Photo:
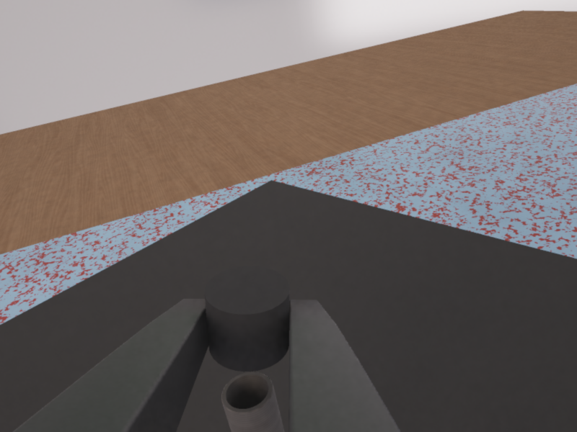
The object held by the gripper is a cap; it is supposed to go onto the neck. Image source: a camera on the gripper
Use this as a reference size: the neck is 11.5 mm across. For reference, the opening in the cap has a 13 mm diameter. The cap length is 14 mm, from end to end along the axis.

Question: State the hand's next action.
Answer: Swing the cap's top 10 deg left, pivoting on its lower end. Move the cap 3.0 mm left and 1.9 mm closer to the camera. Then push it straight on.
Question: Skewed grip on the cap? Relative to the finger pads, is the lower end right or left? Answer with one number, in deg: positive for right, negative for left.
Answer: 0
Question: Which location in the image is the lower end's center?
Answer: (249, 343)
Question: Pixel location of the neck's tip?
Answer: (247, 391)
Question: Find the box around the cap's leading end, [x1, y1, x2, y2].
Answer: [209, 319, 289, 372]
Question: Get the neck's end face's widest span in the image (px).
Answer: 54 px
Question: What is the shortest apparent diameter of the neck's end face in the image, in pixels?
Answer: 39 px
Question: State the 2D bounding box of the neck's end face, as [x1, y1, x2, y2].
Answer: [221, 371, 273, 413]
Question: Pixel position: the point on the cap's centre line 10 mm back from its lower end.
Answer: (247, 304)
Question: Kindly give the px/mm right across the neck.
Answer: 4.7
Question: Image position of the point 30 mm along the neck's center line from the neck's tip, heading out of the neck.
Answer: (215, 277)
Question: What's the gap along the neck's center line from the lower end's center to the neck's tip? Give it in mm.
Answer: 10.8 mm
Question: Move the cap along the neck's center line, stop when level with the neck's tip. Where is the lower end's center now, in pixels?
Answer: (258, 380)
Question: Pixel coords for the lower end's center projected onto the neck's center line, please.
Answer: (236, 354)
